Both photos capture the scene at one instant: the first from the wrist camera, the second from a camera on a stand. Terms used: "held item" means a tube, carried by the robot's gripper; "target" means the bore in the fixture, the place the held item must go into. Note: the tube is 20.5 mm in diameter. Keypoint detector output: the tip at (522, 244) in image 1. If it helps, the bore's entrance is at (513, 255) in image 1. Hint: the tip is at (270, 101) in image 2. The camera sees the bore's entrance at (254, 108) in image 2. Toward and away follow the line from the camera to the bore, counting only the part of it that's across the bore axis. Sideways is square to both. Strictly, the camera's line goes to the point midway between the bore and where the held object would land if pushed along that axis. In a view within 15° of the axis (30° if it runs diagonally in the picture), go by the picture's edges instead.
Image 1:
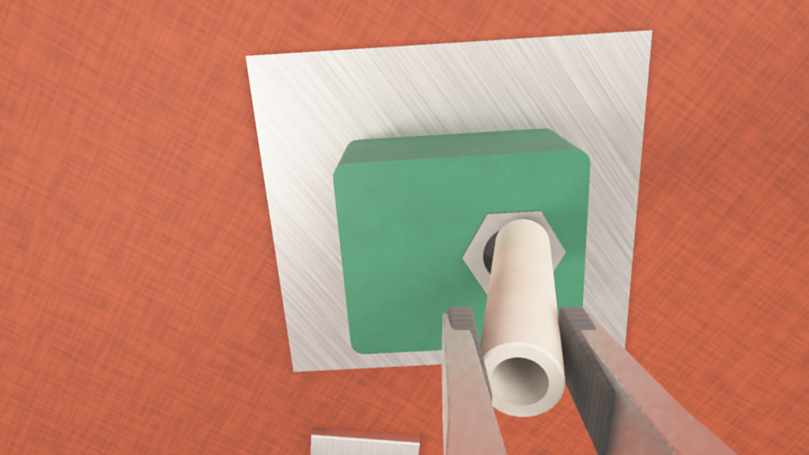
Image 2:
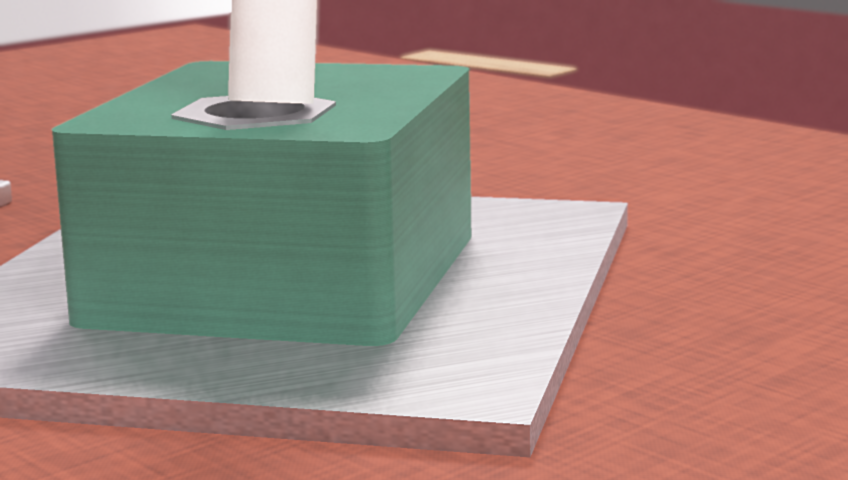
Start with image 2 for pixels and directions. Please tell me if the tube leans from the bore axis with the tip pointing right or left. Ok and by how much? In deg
5 degrees left
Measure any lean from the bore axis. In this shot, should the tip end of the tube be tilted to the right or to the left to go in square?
It should be tilted to the right.
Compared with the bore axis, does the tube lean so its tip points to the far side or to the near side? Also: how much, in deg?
11 degrees to the near side
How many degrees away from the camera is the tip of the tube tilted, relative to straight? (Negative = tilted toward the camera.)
-11°
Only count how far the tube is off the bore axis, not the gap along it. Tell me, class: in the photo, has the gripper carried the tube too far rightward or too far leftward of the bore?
It has carried it too far rightward.
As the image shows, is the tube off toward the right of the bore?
Yes
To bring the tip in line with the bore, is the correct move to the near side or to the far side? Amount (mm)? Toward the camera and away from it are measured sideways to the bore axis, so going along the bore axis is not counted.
4.3 mm to the far side
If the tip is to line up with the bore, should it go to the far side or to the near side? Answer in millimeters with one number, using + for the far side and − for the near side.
4.3
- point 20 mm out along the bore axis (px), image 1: (524, 276)
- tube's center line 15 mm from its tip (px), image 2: (272, 39)
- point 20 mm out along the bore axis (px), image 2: (250, 26)
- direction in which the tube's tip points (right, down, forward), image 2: [-0.04, 1.00, 0.09]
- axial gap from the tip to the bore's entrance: 2.2 mm
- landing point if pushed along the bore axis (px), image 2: (271, 110)
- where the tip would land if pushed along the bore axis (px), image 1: (521, 242)
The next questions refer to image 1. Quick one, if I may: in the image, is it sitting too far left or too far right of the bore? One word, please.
right
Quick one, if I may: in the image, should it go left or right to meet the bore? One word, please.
left
